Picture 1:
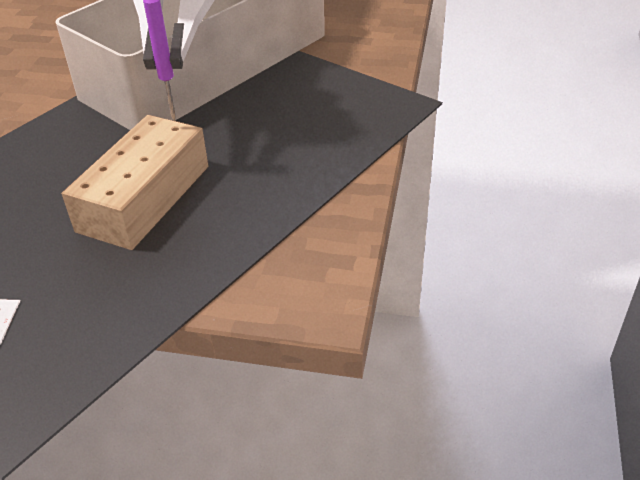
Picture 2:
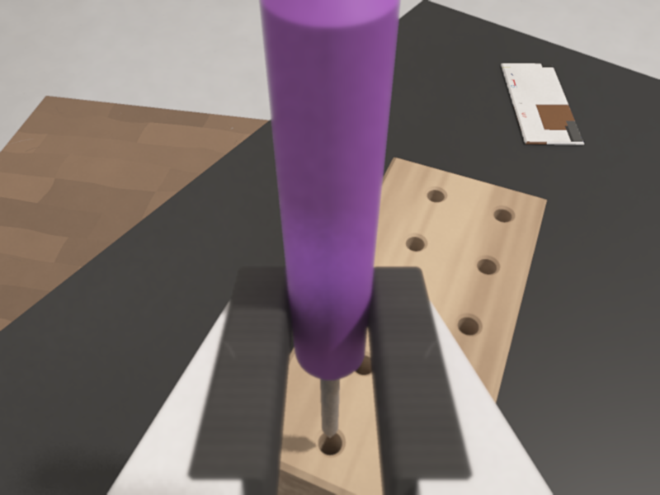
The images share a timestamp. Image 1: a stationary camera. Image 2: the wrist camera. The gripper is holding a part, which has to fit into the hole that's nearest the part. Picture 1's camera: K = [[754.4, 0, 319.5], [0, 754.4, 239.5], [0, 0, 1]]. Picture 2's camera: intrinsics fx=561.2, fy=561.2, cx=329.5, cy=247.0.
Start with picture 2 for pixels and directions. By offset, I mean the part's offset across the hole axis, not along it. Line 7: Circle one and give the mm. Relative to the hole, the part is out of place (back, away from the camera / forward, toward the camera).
Forward, toward the camera, 1 mm
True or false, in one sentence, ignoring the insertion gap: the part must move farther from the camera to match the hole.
True, it must move farther from the camera.
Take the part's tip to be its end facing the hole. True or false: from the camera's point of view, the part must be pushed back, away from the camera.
True
